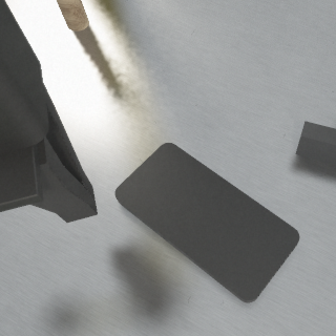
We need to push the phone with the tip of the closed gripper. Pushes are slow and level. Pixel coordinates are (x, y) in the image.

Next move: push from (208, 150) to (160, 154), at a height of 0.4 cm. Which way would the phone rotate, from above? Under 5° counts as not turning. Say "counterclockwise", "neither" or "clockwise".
counterclockwise
